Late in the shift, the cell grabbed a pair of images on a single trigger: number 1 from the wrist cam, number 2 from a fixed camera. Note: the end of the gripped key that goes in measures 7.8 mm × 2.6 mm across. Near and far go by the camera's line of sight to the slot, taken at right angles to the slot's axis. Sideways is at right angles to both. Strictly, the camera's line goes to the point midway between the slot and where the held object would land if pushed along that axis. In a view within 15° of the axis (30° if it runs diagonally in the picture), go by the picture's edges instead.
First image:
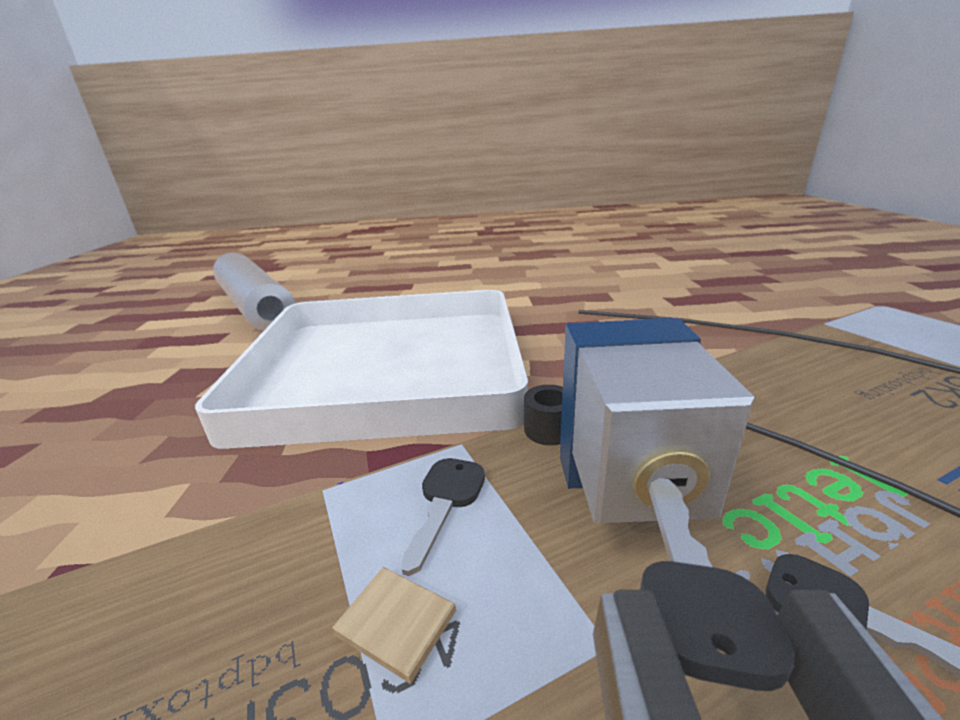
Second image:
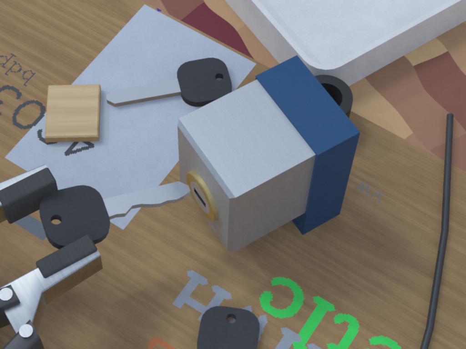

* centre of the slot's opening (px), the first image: [672, 482]
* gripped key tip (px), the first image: [662, 482]
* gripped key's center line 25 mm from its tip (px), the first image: [684, 544]
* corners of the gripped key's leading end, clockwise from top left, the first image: [659, 478], [668, 479], [666, 487], [657, 486]
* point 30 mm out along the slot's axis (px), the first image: [723, 574]
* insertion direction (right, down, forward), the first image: [0.00, -0.48, 0.88]
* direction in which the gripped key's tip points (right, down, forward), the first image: [0.19, -0.33, 0.92]
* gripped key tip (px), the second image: [188, 189]
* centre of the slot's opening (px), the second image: [199, 197]
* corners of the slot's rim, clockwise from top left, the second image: [194, 187], [205, 203], [205, 208], [194, 191]
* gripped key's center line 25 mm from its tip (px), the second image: [126, 204]
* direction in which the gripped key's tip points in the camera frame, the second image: [0.92, -0.22, 0.34]
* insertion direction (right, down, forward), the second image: [0.85, -0.45, 0.29]
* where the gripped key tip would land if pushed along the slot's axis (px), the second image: [194, 186]
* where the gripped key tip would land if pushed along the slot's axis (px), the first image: [659, 476]

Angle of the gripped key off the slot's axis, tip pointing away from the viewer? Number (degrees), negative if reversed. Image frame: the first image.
13.1

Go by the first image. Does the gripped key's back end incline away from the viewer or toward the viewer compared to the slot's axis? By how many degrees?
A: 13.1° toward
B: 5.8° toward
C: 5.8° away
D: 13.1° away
A

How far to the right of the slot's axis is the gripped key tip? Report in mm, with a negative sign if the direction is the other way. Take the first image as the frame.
-2.2

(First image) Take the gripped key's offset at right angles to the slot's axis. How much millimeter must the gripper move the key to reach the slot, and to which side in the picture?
2.2 mm to the right

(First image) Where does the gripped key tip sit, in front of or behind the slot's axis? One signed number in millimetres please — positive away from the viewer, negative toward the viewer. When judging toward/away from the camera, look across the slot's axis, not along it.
-4.0

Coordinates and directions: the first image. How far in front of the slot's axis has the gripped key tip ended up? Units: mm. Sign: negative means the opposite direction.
4.0
